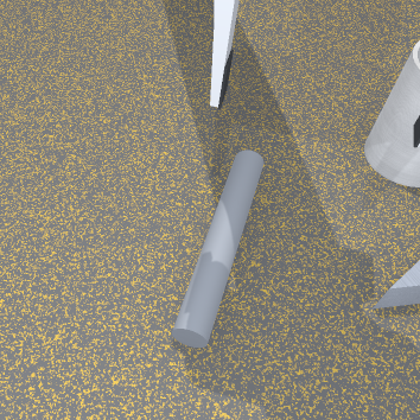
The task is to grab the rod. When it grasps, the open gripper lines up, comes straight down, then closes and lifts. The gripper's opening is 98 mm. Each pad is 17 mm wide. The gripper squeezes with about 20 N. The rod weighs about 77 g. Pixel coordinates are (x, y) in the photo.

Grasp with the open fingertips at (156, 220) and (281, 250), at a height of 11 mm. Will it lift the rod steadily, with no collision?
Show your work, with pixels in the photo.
Way in: clear.
The fingers overlap it by 14 mm from their tips.
Width at the pads: 24 mm
Once gripped, the pads press on it head-on.
Weight: about 77 g
Center of mass: (222, 239), 4 mm horizontally from the middle of where it's gripped
The pads can hold that.
Answer: Yes.
